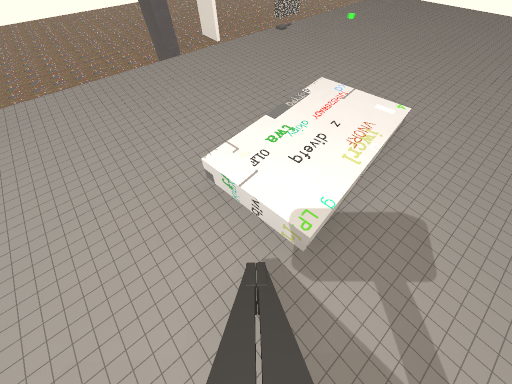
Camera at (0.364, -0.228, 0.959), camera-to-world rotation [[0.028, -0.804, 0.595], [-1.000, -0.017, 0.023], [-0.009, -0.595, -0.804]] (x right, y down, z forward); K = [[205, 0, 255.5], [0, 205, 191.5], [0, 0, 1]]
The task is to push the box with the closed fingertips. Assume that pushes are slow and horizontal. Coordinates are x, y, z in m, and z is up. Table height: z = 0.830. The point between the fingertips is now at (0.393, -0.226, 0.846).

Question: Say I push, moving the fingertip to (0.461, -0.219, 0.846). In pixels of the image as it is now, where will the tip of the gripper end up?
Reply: (248, 178)

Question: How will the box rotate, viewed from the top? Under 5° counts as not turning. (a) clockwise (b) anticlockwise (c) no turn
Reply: a
